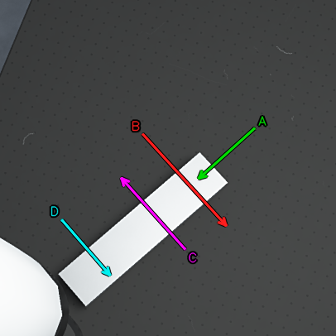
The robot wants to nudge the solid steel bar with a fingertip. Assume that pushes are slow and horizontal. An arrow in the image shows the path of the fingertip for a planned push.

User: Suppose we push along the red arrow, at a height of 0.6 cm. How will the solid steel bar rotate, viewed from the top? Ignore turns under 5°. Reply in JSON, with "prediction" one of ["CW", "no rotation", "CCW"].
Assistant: {"prediction": "CW"}
